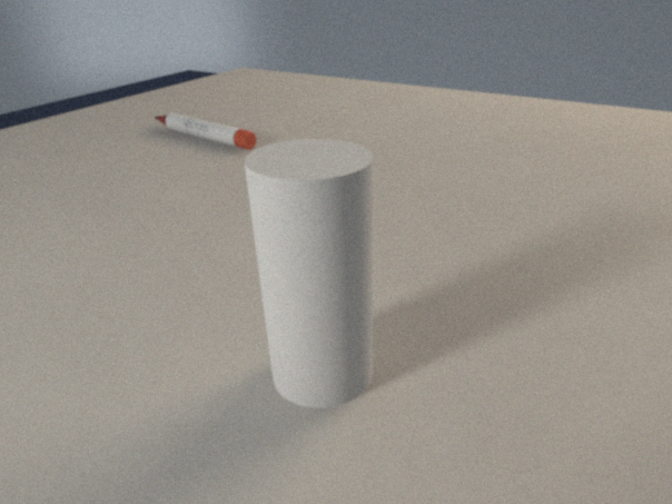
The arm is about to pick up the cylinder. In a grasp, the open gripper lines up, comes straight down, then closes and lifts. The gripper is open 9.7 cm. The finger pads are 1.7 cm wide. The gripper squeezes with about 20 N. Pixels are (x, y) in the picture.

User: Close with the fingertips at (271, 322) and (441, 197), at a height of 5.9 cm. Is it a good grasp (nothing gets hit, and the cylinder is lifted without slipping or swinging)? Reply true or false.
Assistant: false
